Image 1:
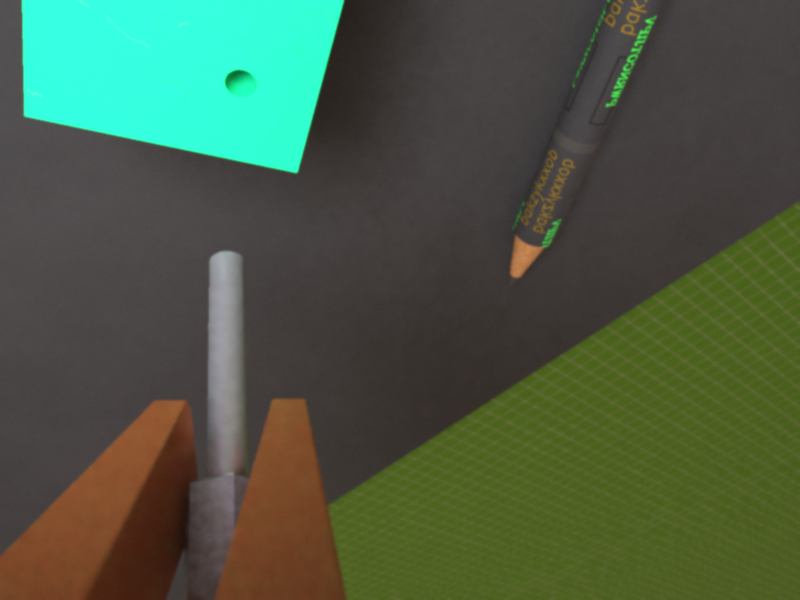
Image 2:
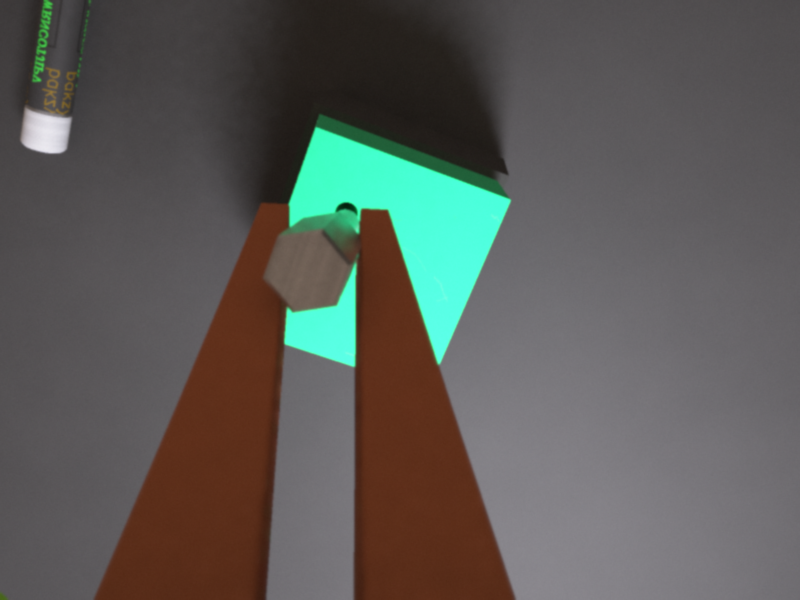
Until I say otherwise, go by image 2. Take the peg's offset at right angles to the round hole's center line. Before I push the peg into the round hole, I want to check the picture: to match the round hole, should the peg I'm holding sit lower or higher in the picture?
lower
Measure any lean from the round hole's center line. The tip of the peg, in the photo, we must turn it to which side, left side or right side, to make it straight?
left
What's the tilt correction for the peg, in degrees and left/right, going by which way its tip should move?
3.4° left
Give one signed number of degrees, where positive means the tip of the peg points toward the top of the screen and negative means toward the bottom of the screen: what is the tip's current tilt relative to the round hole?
-9.9
